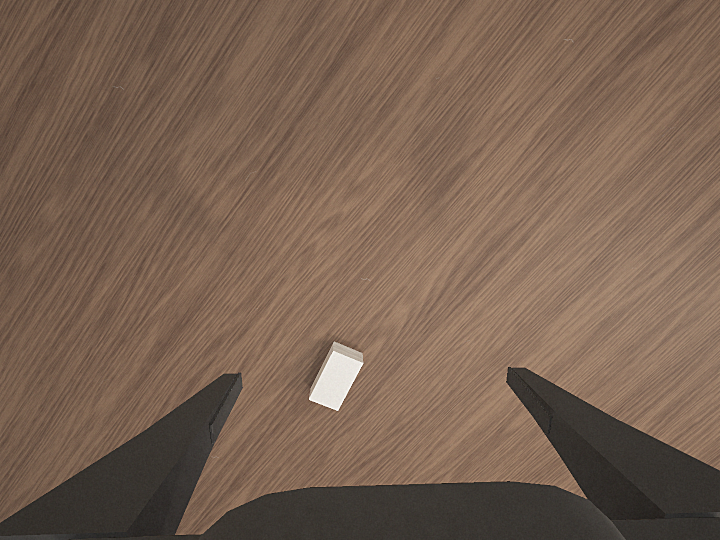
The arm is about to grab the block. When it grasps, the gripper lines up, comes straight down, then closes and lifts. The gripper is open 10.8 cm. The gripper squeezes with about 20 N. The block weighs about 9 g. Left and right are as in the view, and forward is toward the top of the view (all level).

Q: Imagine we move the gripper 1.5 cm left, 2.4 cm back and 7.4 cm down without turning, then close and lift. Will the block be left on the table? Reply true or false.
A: true

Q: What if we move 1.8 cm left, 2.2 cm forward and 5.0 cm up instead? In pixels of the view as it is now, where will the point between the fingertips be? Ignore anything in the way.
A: (321, 412)

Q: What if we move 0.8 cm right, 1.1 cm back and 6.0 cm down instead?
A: (381, 335)

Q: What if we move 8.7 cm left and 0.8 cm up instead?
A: (146, 392)

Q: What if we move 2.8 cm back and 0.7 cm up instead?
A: (376, 447)

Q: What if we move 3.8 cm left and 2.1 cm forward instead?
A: (277, 331)

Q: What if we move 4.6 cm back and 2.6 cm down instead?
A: (370, 426)

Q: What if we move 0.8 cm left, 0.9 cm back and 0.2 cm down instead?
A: (356, 392)
